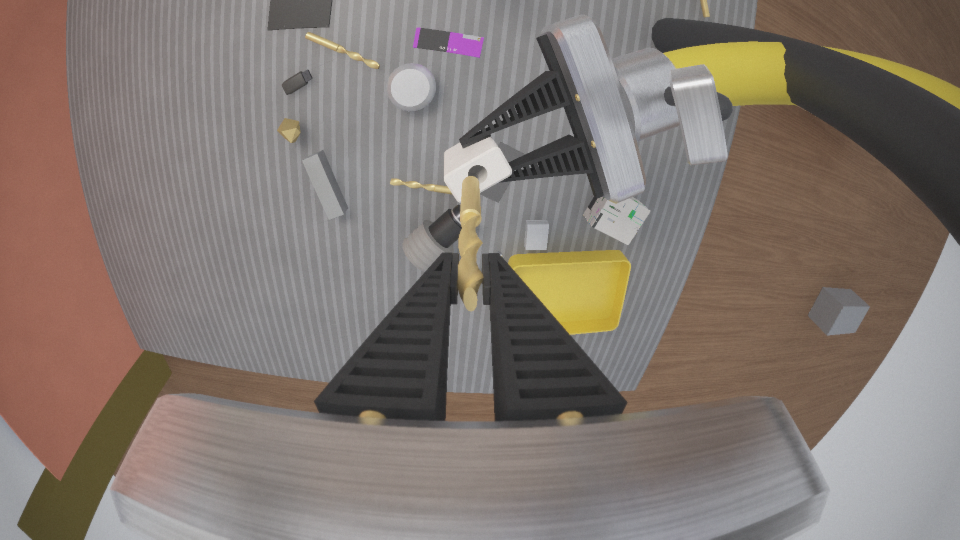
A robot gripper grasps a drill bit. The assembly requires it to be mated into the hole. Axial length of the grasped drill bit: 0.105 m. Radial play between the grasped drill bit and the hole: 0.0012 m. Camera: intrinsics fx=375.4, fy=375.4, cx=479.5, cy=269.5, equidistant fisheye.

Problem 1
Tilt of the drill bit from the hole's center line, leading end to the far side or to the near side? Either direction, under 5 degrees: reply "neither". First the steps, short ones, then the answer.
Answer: Leading end at [470, 183]
50 mm back along its center line: [470, 222]
If it were straight, that would be at [478, 215]
The difference has a component of 4.4 px to the far side
At about 2.11 px/mm, that's 4.4 / 2.11 = 2.1 mm
Its tail end leans asin(2.1 / 50) = 2° that way, so its leading end points to the near side
So: neither

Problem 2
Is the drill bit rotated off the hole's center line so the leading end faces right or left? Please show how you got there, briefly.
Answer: Leading end at [470, 183]
50 mm back along its center line: [470, 222]
If it were straight, that would be at [478, 215]
The difference has a component of 8.9 px left
At about 2.28 px/mm, that's 8.9 / 2.28 = 3.9 mm
Its tail end leans asin(3.9 / 50) = 4° that way, so its leading end points right
So: Right

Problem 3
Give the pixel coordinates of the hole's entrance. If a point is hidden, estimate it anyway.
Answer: [477, 174]

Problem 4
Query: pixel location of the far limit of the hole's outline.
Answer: [480, 183]

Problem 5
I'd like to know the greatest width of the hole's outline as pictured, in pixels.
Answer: 20 px

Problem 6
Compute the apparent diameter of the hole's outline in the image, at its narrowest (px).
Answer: 19 px

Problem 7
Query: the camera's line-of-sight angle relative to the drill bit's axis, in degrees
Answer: 20 degrees

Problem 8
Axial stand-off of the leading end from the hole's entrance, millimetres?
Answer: 18.1 mm

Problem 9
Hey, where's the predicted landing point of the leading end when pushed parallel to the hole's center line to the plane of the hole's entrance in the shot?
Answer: [468, 175]
